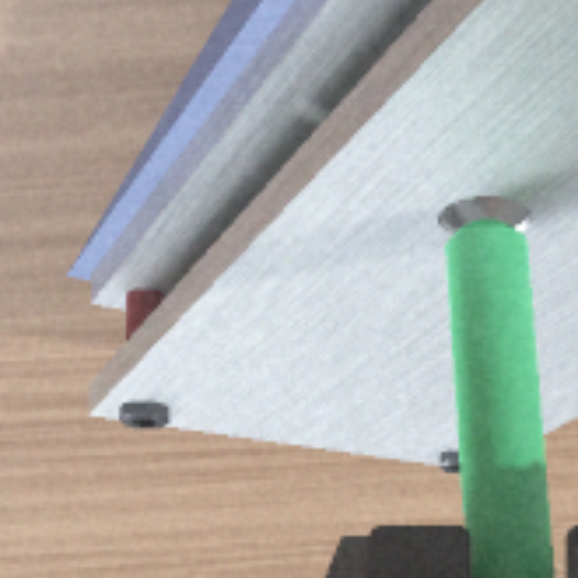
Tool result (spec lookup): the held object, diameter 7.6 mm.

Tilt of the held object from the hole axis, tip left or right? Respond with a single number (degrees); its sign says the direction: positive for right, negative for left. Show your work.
Tip at [485, 232]
30 mm back along its center line: [509, 546]
If it were straight, that would be at [495, 551]
The difference has a component of 13.9 px right
At about 11.4 px/mm, that's 13.9 / 11.4 = 1.2 mm
Its tail end leans asin(1.2 / 30) = 2° that way, so its tip points left
So: -2
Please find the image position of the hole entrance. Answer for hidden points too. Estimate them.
[485, 218]
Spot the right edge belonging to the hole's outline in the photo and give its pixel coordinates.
[528, 217]
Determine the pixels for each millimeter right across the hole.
10.9
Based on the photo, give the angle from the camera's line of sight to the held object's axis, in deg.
62 degrees
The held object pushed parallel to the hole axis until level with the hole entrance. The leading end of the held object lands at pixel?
[485, 218]
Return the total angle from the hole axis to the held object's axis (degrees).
3 degrees
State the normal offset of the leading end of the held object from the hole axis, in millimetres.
0.1 mm
